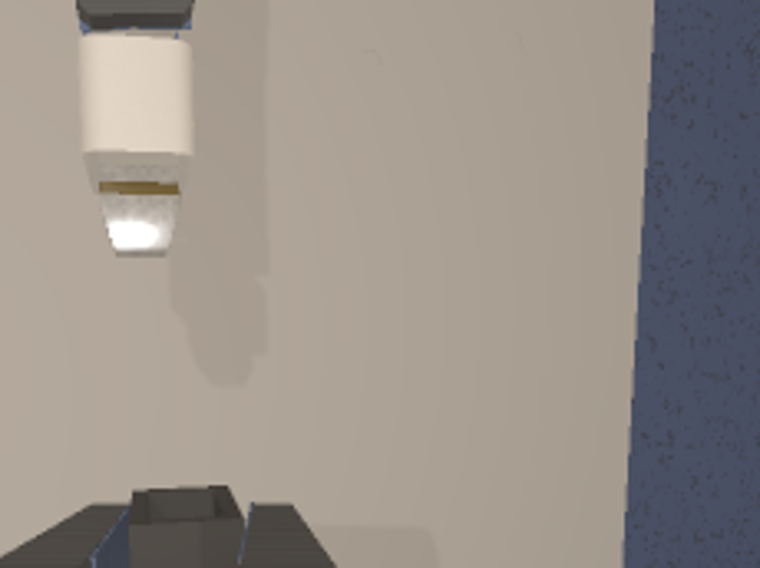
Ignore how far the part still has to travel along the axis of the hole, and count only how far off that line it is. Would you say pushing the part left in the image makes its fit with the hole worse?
Yes
